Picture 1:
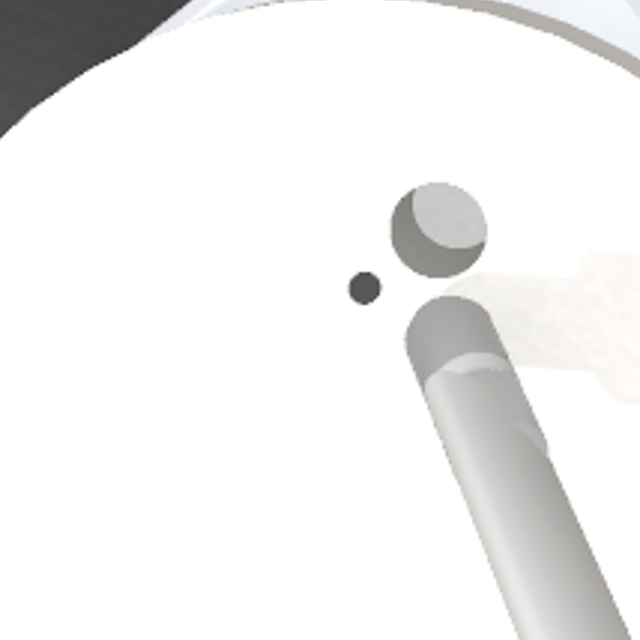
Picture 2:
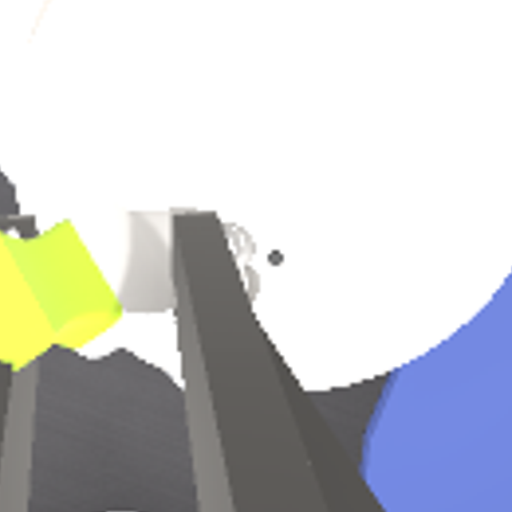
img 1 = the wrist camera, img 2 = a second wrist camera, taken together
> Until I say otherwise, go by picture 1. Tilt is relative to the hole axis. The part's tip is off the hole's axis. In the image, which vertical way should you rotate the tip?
Down

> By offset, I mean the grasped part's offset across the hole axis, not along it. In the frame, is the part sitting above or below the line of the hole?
Below

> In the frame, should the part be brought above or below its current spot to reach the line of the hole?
Above

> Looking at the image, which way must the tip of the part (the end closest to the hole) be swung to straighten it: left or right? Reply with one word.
right

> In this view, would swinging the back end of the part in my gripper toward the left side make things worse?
No

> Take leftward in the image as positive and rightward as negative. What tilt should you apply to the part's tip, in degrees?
-19°
